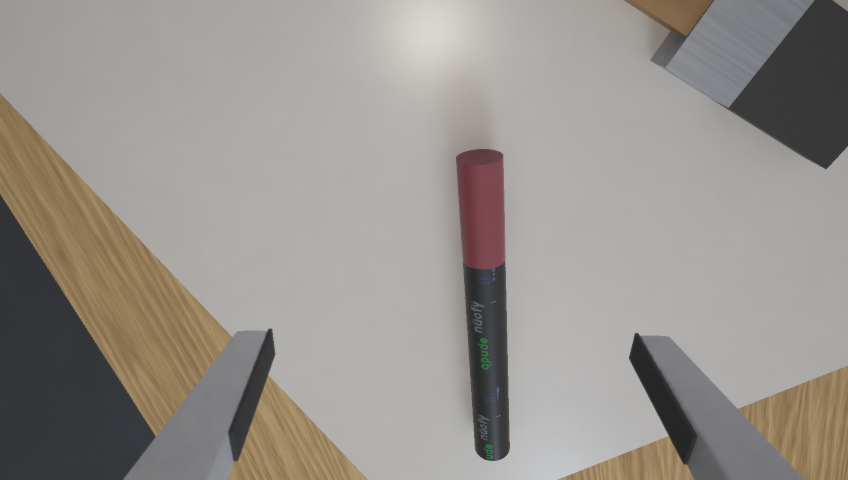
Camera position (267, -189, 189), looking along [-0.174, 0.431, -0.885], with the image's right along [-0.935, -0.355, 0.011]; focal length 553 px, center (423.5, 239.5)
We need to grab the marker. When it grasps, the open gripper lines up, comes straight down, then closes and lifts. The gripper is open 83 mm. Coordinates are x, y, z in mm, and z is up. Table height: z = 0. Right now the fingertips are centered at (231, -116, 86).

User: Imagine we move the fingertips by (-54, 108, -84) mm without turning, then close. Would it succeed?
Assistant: Yes
